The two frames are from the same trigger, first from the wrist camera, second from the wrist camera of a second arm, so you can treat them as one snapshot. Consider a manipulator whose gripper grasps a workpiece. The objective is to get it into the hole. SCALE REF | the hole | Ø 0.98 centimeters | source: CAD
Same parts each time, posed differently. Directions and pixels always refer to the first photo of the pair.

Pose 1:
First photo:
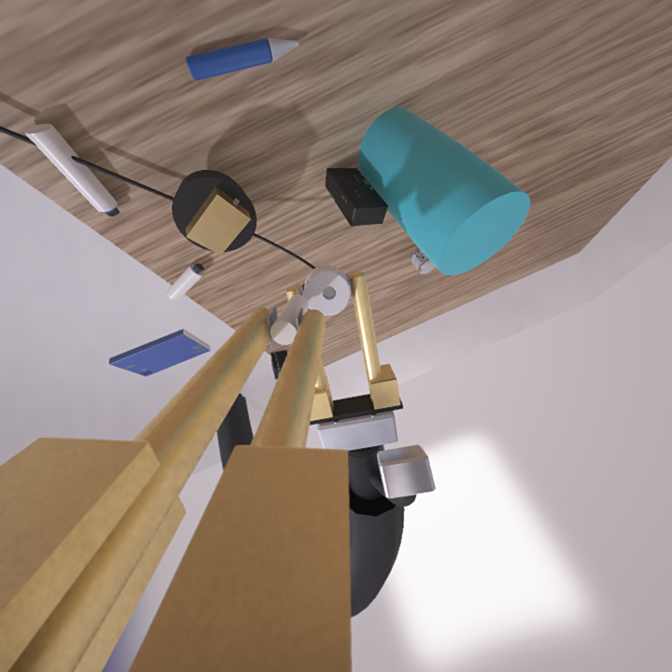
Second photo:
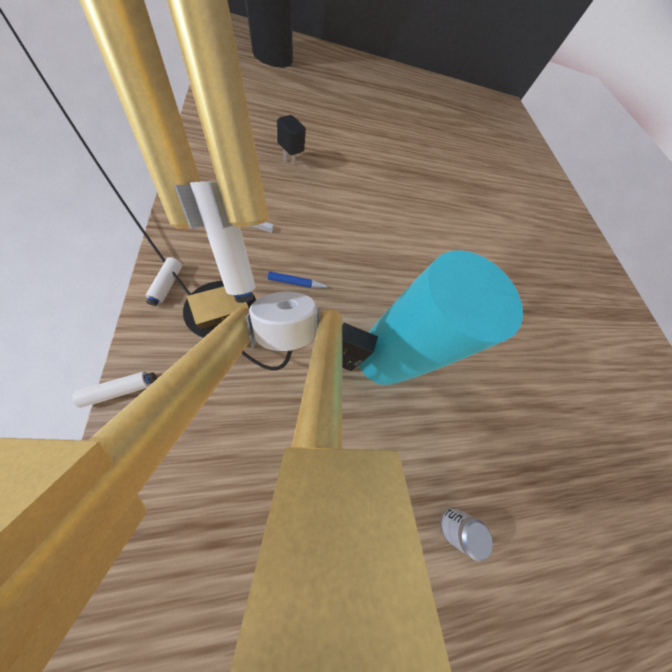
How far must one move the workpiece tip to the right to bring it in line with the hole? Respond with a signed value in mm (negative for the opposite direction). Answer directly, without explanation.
+21
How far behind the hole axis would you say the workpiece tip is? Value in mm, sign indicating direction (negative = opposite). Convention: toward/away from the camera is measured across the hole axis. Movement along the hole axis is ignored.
+7
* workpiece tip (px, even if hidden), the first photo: [300, 301]
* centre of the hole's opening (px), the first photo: [329, 293]

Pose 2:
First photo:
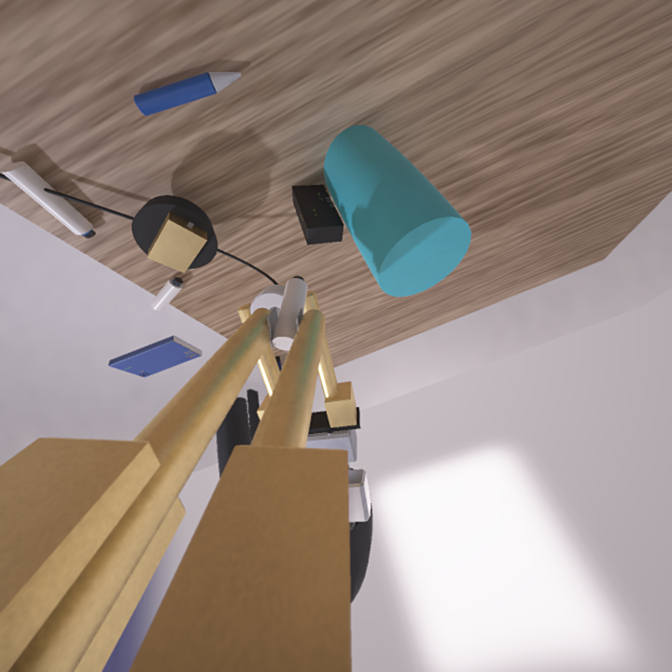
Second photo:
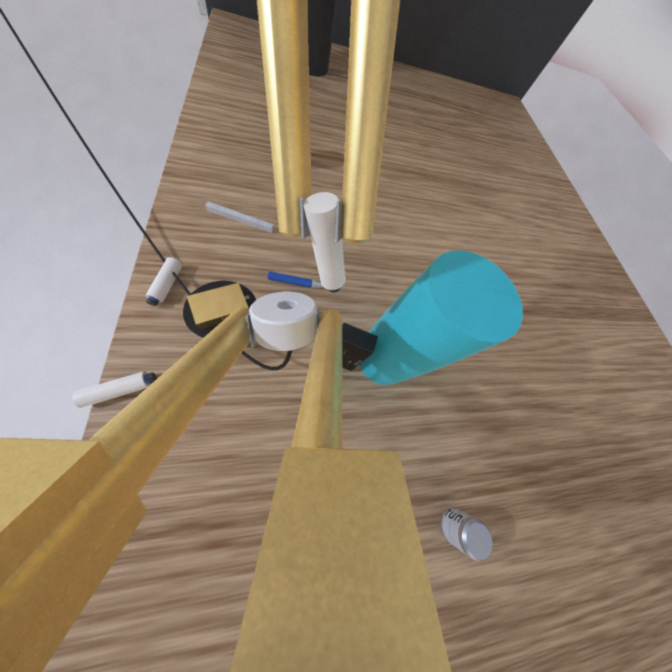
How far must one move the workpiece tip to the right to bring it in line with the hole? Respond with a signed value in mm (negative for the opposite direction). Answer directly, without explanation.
-19
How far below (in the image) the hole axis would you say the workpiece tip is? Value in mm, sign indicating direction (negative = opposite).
-25
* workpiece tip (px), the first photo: [298, 280]
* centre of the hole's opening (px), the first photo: [275, 313]
